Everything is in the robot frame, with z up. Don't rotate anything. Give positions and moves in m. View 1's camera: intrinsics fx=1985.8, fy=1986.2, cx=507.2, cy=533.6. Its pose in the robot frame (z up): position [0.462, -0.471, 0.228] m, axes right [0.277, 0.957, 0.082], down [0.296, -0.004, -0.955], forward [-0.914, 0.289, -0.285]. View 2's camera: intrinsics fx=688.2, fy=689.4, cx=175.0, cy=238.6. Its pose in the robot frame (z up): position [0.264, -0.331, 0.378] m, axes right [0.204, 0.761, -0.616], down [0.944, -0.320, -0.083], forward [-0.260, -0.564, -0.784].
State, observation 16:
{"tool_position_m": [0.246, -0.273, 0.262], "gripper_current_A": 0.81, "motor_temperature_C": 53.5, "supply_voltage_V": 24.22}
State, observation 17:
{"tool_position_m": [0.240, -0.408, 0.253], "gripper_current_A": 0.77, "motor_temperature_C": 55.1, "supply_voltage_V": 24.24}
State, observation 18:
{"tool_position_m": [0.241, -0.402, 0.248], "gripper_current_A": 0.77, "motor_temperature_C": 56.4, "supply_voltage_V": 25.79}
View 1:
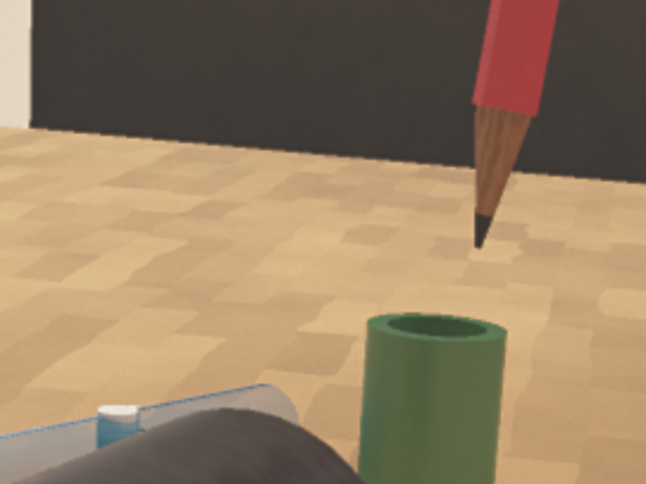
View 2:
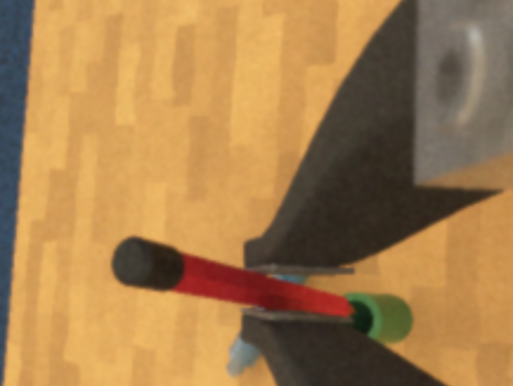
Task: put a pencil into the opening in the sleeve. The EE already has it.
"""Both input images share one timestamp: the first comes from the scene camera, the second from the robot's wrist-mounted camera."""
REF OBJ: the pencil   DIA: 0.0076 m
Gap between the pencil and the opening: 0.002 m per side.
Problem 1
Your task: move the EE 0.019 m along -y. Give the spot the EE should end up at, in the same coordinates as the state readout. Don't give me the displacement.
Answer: [0.241, -0.421, 0.248]
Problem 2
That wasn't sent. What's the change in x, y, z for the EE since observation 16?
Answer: [-0.005, -0.129, -0.014]
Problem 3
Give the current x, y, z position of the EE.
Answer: [0.241, -0.402, 0.248]
